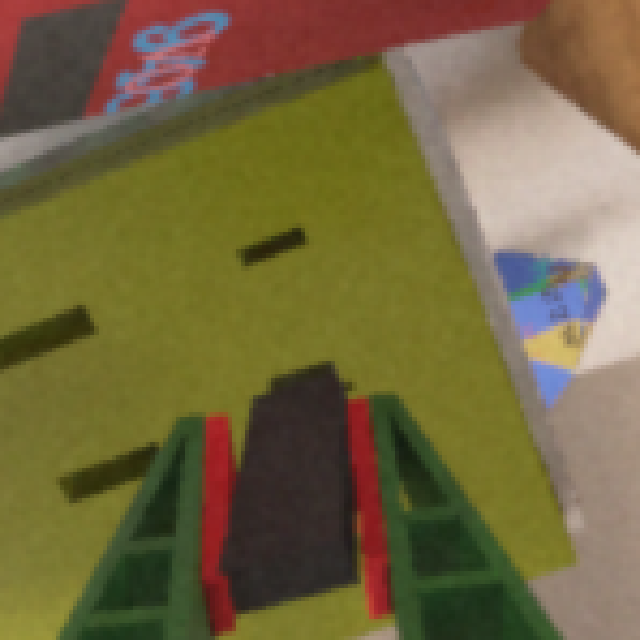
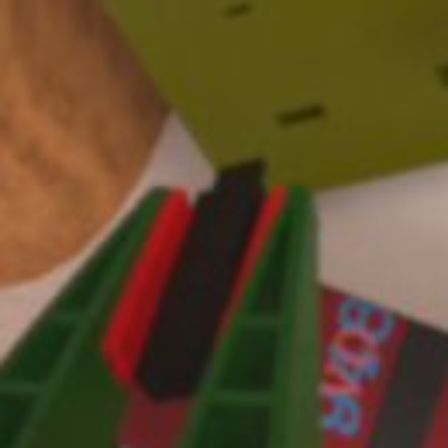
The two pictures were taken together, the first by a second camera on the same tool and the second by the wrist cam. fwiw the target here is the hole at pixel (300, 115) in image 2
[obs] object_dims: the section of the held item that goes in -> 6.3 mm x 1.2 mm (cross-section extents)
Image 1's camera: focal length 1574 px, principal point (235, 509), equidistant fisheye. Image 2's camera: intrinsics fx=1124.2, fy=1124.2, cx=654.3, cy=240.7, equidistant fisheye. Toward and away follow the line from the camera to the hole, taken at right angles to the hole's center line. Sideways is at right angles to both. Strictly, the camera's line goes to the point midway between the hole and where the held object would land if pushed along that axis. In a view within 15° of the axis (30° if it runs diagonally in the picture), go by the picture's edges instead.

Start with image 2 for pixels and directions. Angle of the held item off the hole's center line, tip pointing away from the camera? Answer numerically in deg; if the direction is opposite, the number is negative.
2

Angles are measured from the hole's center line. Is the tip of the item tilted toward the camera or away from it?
away

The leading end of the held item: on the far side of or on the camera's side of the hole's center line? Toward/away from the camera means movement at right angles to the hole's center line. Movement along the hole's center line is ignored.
Camera's side

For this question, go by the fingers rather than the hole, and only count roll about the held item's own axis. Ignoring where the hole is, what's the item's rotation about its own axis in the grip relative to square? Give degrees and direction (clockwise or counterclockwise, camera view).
13° counterclockwise

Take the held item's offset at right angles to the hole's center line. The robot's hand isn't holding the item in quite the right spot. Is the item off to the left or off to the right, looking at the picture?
It's off to the left.
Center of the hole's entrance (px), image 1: (272, 247)
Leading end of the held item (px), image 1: (303, 373)
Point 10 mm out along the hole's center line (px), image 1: (272, 287)
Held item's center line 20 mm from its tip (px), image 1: (295, 488)
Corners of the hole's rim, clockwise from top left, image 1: (235, 250), (301, 225), (308, 243), (243, 268)
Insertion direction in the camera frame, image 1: [0.02, -0.53, 0.85]
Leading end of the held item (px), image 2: (242, 165)
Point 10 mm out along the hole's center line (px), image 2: (283, 165)
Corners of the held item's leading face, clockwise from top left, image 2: (218, 168), (263, 156), (267, 163), (222, 175)
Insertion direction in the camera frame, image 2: [-0.01, -0.71, 0.70]
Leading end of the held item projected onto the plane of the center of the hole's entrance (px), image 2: (275, 79)
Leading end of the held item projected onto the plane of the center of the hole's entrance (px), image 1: (300, 299)

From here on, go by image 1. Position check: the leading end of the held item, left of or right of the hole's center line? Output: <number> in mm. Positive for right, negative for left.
3

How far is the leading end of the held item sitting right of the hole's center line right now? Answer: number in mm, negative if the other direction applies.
3

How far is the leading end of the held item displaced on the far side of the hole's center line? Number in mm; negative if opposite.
6

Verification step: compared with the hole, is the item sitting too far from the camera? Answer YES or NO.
YES
